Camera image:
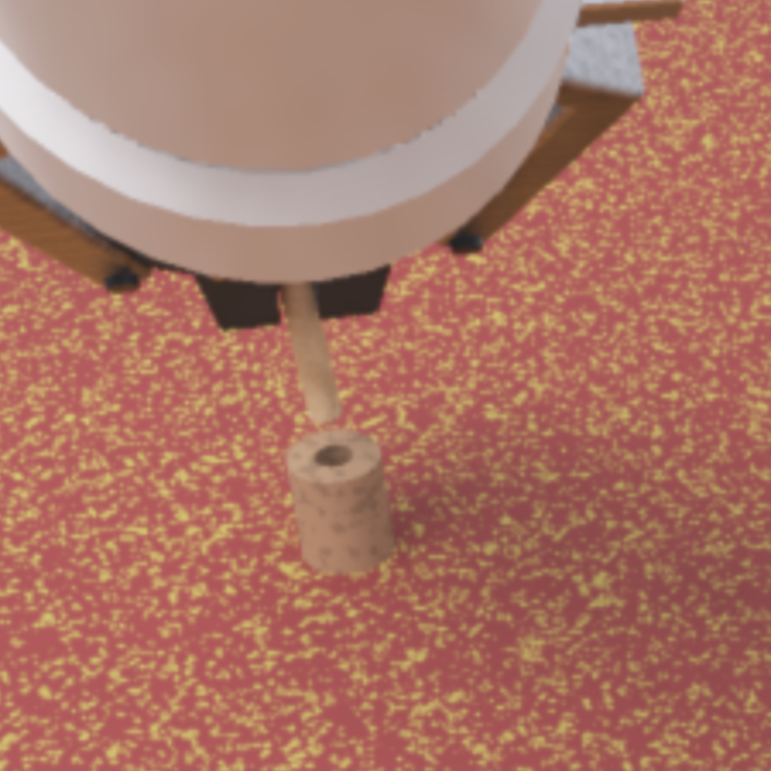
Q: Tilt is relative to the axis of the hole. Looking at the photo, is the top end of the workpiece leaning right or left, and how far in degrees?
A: Left, 4°

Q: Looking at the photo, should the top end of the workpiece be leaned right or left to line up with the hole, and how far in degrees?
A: Right, 4°
